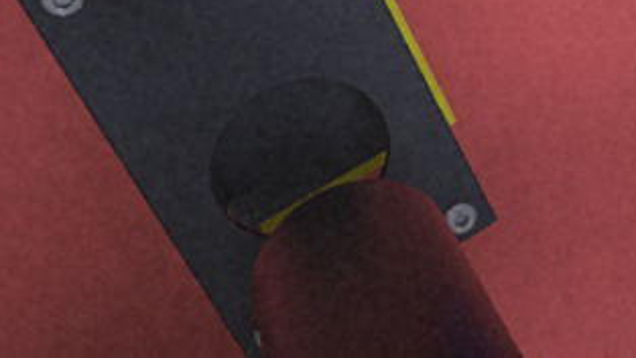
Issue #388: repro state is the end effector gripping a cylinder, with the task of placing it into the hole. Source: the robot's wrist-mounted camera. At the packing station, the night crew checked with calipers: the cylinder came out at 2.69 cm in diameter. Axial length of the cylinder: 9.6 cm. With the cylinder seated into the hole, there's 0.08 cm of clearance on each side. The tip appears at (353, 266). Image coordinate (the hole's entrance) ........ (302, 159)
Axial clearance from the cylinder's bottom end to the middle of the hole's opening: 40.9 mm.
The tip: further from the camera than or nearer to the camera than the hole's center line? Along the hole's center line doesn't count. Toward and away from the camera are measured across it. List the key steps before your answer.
Tip at (353, 266), hole at (302, 159)
Gap along the axis ≈ 40.9 mm
Pushed straight in, it lands at (306, 142)
Its miss has a component of 14.0 px nearer to the camera
Scale that way ≈ 5.44 px/mm
Offset = 14.0 / 5.44 = 2.6 mm
Answer: nearer
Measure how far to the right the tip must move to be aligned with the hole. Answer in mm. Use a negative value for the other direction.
-1.4
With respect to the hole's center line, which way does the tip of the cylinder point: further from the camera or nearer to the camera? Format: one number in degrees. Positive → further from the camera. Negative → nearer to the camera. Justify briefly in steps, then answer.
If it were straight, the cylinder would be seen about 32° from end-on
It's seen about 31° from end-on
Its back end leans 32 - 31 = 1° nearer to the camera, so its tip points further from the camera
Answer: 1
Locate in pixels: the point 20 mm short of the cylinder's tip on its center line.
(383, 344)
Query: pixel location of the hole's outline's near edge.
(275, 85)
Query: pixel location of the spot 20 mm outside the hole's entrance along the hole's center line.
(323, 215)
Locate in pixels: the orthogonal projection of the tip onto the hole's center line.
(349, 286)
